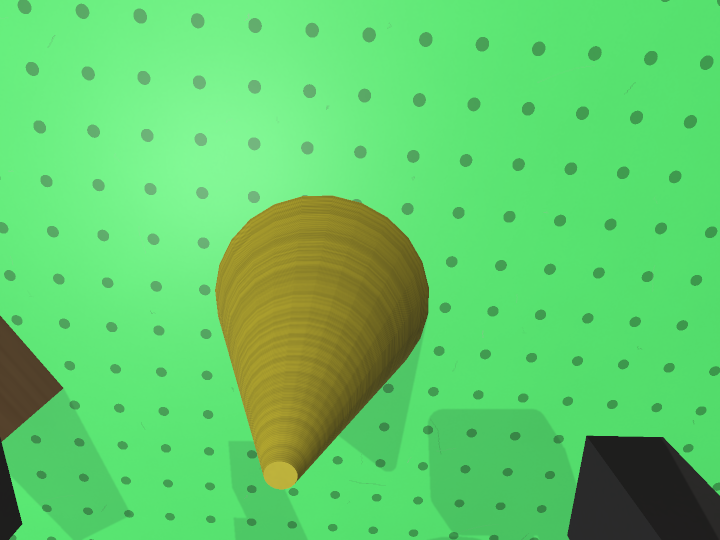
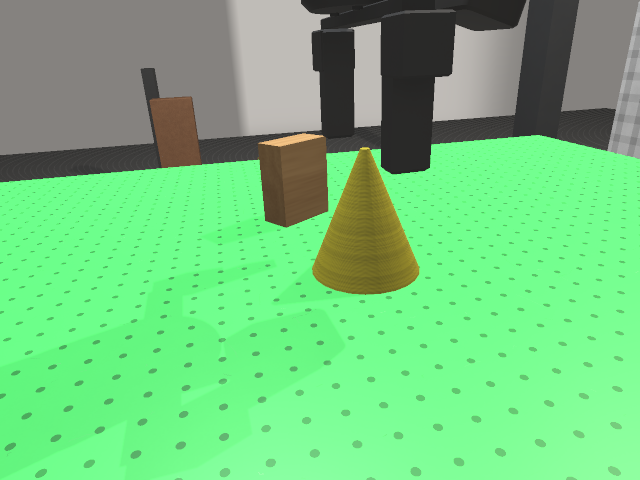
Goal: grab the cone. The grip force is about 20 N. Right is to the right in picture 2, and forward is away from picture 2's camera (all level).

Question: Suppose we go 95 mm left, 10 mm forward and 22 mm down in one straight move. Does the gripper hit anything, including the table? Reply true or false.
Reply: false
